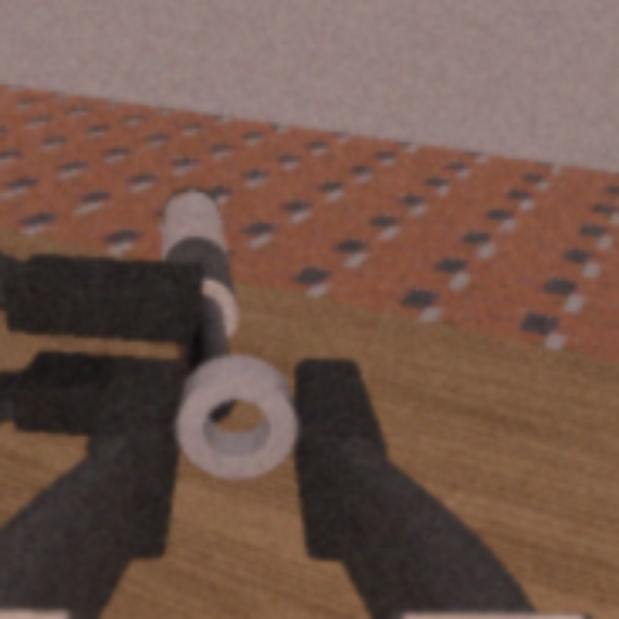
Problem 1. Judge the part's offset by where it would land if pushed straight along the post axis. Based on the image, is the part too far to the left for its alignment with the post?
No
